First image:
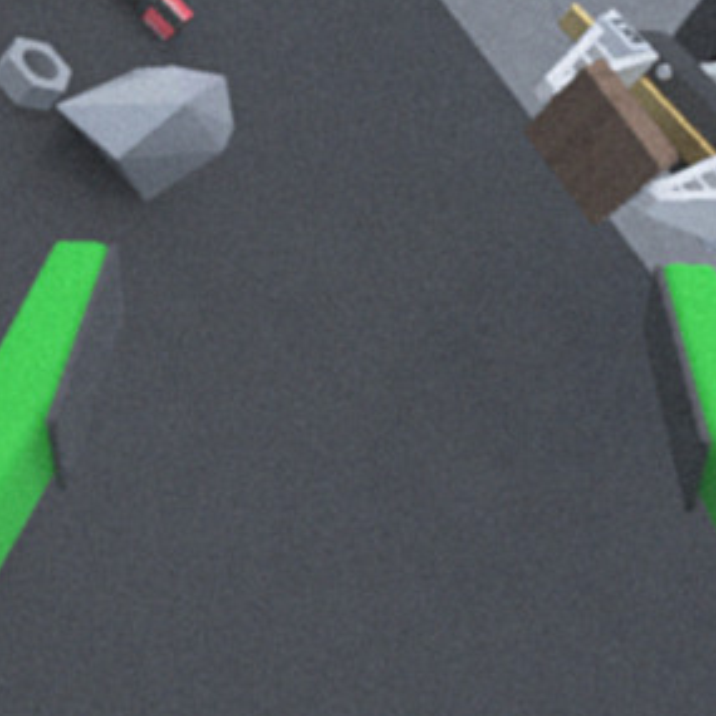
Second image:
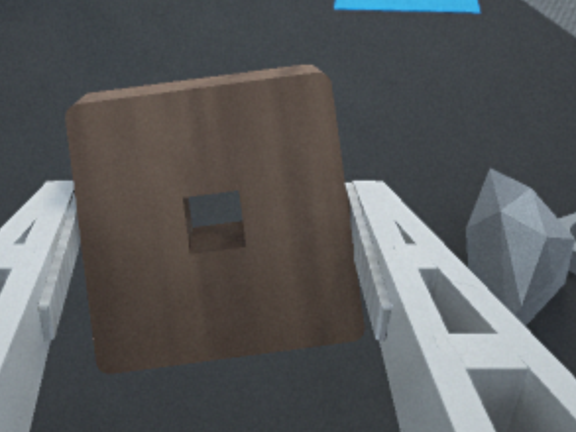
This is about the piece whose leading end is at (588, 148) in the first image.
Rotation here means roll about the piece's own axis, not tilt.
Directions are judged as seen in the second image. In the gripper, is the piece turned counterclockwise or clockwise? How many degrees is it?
8° counterclockwise
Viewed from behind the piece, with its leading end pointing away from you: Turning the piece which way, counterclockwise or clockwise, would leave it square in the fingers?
clockwise
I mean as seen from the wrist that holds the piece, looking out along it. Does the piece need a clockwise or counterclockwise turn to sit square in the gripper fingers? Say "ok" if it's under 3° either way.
clockwise
